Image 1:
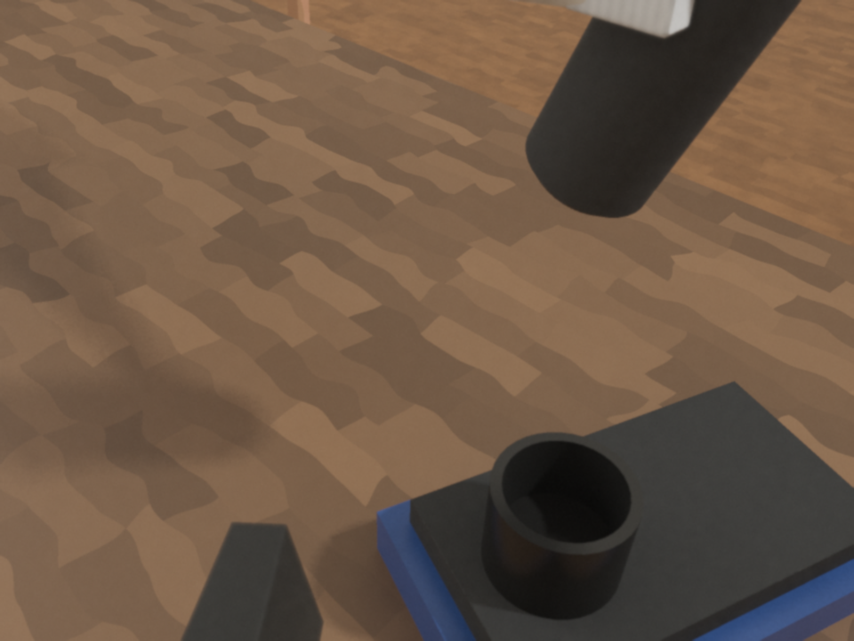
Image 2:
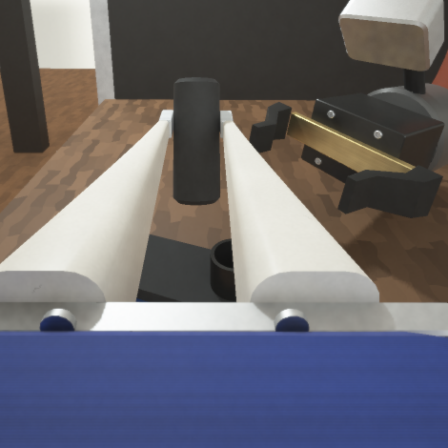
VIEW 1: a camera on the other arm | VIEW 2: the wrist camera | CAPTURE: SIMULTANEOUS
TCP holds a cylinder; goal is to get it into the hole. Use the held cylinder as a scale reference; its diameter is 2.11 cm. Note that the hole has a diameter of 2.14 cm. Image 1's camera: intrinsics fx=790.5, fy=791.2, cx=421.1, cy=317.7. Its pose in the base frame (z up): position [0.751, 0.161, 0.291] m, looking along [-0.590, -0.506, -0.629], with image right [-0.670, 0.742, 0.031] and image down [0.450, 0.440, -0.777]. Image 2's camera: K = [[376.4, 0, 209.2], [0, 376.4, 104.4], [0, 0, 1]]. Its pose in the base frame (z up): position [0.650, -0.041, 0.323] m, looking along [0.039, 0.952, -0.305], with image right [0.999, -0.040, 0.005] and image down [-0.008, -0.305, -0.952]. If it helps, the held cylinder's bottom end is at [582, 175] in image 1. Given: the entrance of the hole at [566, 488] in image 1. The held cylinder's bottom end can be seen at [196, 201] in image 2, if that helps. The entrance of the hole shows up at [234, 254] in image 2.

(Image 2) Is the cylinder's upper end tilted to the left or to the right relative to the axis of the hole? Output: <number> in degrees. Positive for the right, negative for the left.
-1
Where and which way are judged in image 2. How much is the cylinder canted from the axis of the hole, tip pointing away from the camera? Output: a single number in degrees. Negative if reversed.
-22
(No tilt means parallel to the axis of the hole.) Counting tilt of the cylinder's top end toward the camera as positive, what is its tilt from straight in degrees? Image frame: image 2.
-22°
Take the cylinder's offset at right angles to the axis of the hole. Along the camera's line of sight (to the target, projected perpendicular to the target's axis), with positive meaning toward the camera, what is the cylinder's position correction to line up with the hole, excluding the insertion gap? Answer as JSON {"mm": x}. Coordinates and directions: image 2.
{"mm": -19.3}
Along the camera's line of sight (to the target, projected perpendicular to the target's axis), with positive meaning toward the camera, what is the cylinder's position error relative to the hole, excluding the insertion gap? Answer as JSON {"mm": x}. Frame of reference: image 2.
{"mm": 19.3}
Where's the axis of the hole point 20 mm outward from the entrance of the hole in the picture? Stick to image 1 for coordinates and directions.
[585, 403]
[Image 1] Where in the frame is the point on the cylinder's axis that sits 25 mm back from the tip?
[667, 43]
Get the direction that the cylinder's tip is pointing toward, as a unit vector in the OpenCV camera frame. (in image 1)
[-0.30, 0.56, 0.78]
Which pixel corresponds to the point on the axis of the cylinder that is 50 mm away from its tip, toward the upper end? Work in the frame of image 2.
[196, 90]
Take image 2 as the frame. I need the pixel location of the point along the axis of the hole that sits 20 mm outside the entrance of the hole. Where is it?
[235, 221]
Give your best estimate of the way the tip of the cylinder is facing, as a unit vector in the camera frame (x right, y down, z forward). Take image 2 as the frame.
[0.00, 1.00, -0.07]
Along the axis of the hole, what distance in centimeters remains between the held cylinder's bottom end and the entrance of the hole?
4.36 cm
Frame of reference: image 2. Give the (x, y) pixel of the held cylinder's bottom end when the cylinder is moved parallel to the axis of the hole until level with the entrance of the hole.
[197, 280]
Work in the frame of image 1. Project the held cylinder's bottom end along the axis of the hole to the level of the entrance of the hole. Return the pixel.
[545, 377]
